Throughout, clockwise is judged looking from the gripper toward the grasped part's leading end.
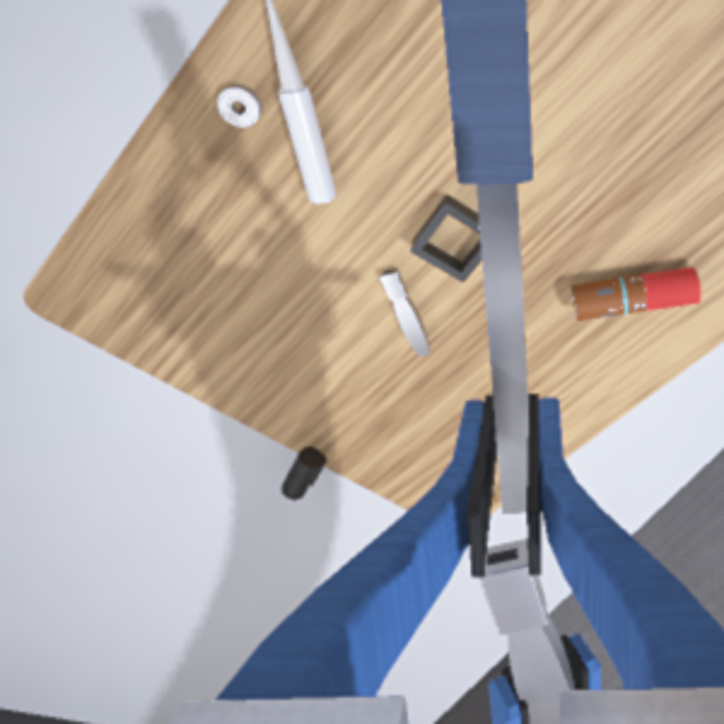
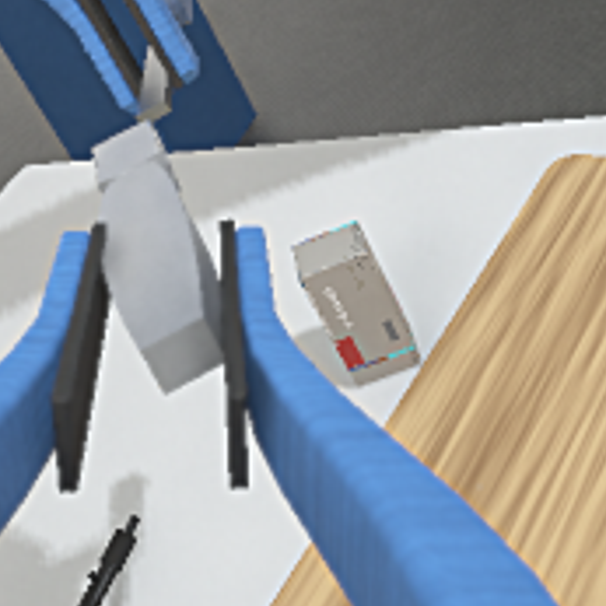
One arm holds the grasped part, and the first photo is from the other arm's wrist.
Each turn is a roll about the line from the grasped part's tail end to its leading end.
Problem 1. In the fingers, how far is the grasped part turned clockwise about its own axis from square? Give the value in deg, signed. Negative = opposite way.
-24
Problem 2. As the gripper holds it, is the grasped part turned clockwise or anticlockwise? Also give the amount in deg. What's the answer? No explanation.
anticlockwise, 24 degrees
